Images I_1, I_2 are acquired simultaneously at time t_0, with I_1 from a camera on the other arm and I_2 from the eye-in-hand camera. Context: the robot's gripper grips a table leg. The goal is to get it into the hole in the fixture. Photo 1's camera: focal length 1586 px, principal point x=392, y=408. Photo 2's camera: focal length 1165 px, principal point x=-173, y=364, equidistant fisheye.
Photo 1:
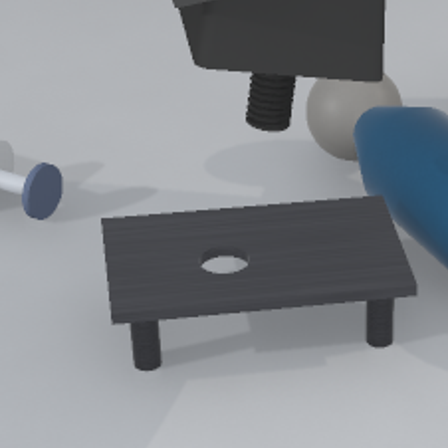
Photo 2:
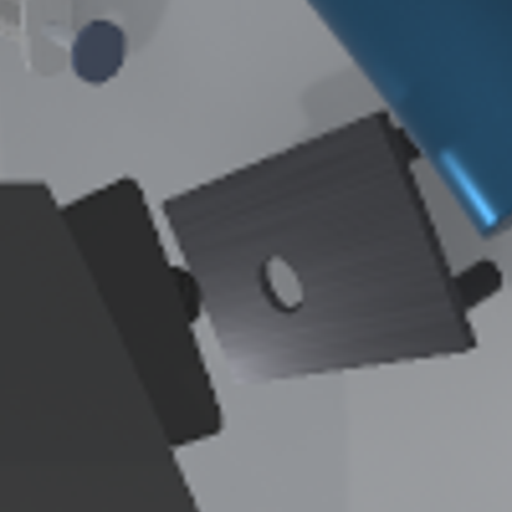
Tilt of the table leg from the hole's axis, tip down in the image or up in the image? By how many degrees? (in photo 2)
3° down

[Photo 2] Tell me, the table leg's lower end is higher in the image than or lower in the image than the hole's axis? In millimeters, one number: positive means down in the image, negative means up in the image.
-5.1

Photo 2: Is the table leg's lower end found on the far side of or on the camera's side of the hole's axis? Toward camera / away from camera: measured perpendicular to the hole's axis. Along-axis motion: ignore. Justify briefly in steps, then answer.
Photo 2: tip at x=182, y=294, hole at x=279, y=286
Photo 1: tip at x=267, y=123, hole at x=224, y=259
Let g be the gap along the axis, d the offset away from photo 2's camera, and s the offset downward in photo 2
s ≈ -5.1 mm
In photo 2 it looks 11.9 mm out along the axis: 0.79 g + 0.61 d + 0.01 s = 11.9
In photo 1 it looks 8.6 mm across the axis (right is positive): -0.98 d + 0.21 s = 8.6
Solving: g = 22.7 mm, d = -9.9 mm
So: camera's side

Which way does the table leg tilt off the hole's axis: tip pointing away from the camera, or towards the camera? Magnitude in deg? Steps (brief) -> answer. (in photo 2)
Tip at x=182, y=294
10 mm back along its center line: x=128, y=316
If it were straight, that would be at x=123, y=324
The difference has a component of 6.6 px towards the camera
At about 4.01 px/mm, that's 6.6 / 4.01 = 1.6 mm
Its back end leans asin(1.6 / 10) = 9° that way, so its tip points away from the camera
So: 9° away
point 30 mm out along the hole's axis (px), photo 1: x=216, y=105
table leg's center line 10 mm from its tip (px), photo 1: x=274, y=68
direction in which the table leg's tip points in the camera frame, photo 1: [-0.16, 0.84, 0.52]
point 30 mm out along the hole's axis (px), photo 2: x=123, y=367
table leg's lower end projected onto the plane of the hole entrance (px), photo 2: x=301, y=234
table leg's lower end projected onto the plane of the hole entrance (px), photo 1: x=271, y=237
